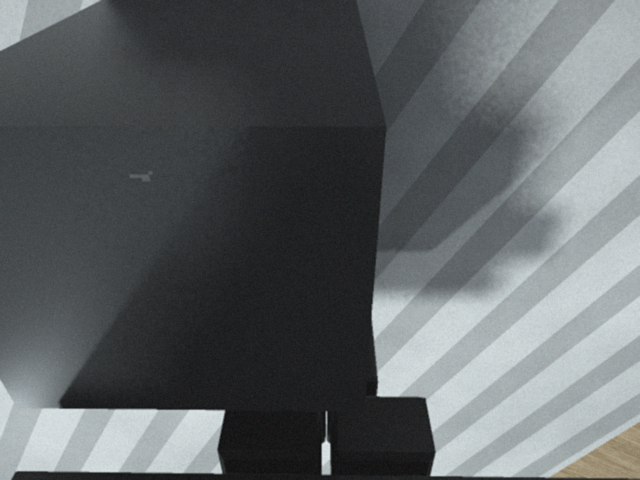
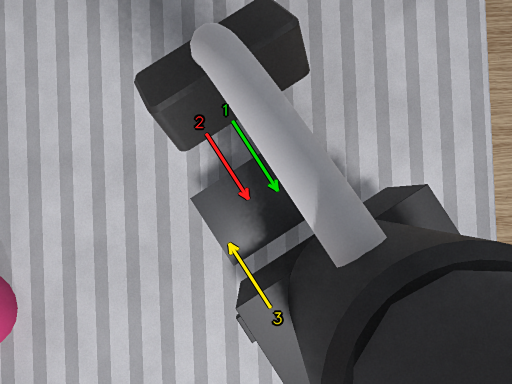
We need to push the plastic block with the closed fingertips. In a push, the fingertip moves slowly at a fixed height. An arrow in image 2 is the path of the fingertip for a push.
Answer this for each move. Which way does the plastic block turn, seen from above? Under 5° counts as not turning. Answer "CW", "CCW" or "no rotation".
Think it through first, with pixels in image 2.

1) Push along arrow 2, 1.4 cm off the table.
Center of mass: [251, 205]
Path: [206, 134] to [247, 198]
The line of the push goes through the center of mass.
That leaves almost no lever to turn it.
Answer: no rotation
